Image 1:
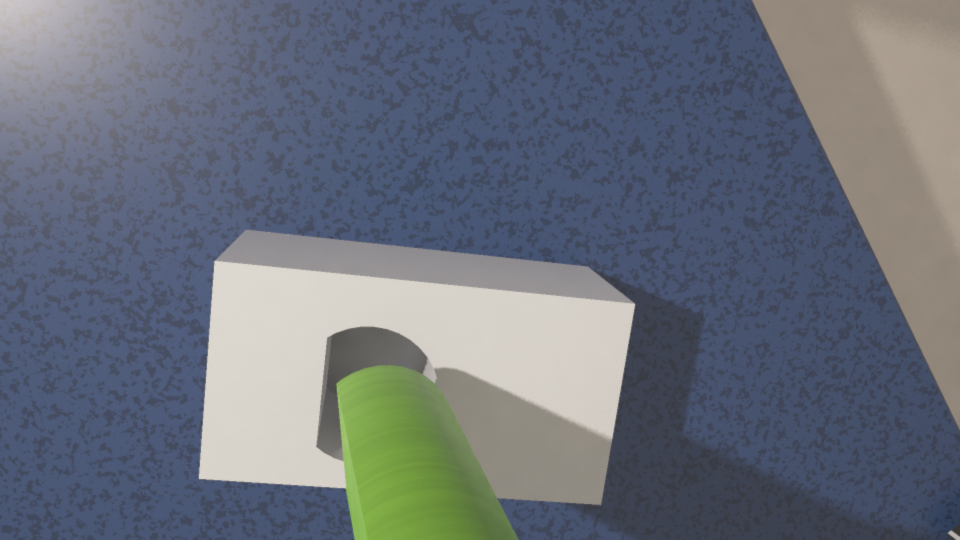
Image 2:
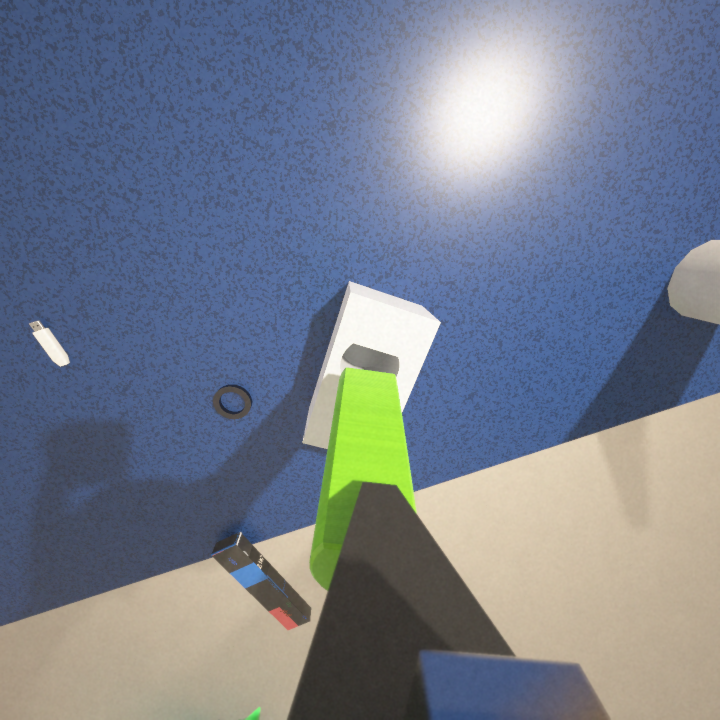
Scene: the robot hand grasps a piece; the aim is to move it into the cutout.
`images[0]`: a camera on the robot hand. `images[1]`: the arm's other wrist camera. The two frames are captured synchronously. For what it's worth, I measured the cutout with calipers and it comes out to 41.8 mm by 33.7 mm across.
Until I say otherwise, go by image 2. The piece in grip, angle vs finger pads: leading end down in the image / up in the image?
up

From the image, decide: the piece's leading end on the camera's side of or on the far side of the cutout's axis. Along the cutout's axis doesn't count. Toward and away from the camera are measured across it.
far side

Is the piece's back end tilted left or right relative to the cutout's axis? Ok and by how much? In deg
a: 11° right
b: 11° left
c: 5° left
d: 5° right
c

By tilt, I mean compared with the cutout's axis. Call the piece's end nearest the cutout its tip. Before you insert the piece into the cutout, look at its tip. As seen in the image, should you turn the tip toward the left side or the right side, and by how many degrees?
The left side, 5 degrees

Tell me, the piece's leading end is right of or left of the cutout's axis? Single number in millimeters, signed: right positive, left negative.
-3.5

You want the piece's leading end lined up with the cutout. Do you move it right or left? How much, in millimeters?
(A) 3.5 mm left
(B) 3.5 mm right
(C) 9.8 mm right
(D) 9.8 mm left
B

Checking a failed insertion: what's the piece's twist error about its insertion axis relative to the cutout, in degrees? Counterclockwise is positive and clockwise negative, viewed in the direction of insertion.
10°

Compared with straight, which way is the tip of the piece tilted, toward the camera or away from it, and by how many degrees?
Toward the camera, 5°

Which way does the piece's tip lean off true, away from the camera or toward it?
Toward
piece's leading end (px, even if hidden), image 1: [382, 430]
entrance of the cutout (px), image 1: [366, 396]
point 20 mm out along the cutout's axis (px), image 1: [365, 423]
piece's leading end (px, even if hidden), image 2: [367, 384]
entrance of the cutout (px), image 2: [369, 366]
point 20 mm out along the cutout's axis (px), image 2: [372, 378]
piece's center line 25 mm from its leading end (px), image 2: [367, 406]
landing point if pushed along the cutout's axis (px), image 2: [365, 371]
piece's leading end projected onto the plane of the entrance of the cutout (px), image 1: [381, 402]

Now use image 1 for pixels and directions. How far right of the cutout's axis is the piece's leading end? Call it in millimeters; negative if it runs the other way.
4.4

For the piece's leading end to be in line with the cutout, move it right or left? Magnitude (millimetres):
left, 4.4 mm
